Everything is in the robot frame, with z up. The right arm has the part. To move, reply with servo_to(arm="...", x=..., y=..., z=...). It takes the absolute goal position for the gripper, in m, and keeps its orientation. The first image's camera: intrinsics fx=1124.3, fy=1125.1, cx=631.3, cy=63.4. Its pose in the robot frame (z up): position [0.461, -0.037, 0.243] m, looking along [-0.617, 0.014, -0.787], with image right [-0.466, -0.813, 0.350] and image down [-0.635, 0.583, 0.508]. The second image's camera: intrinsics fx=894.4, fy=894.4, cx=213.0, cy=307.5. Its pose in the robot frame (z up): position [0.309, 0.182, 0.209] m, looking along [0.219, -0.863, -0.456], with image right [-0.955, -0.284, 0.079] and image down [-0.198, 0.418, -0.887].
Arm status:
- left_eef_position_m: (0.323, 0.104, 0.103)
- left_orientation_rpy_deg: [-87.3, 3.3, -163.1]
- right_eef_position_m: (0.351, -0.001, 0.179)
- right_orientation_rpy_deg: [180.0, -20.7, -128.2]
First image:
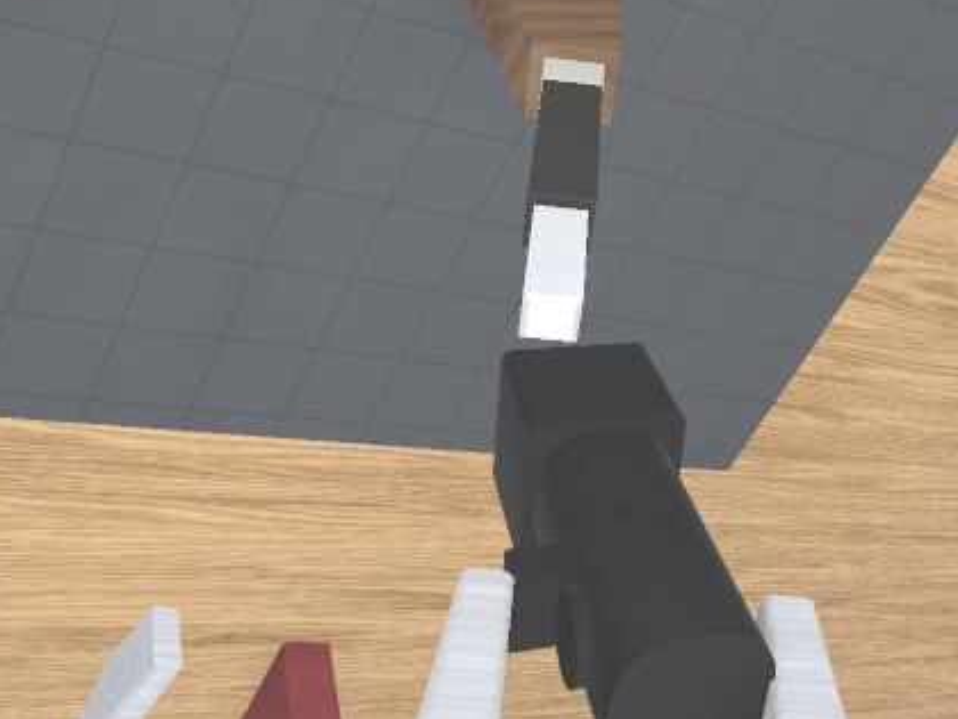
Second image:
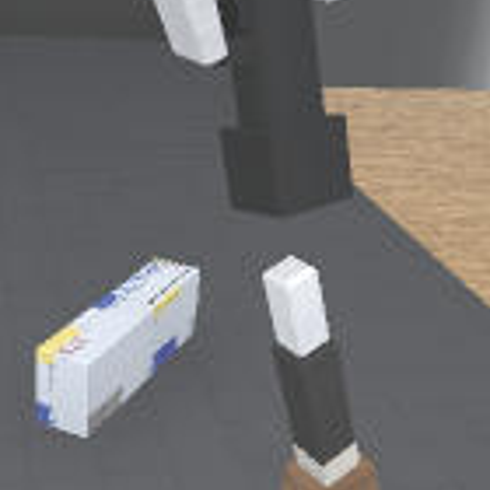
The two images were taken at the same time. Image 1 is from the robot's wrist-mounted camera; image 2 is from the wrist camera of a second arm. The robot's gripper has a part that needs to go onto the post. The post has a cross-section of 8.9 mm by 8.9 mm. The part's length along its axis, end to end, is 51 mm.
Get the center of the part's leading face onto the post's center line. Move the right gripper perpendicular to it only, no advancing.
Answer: servo_to(arm="right", x=0.354, y=0.001, z=0.178)
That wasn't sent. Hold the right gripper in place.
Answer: servo_to(arm="right", x=0.351, y=-0.001, z=0.179)
